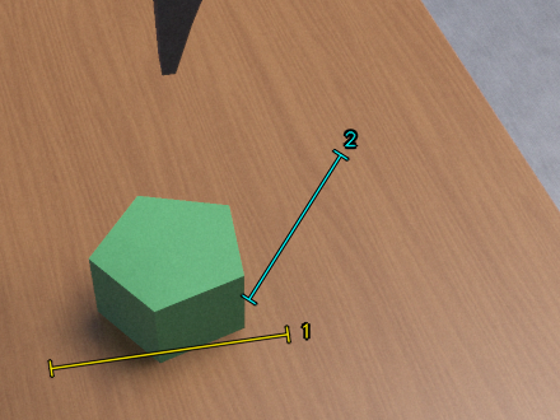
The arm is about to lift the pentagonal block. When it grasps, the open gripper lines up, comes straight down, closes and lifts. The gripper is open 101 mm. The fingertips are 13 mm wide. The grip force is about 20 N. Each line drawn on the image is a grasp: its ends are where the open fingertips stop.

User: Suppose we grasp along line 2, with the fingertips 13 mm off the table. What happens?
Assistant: A finger hits the pentagonal block on the way in.
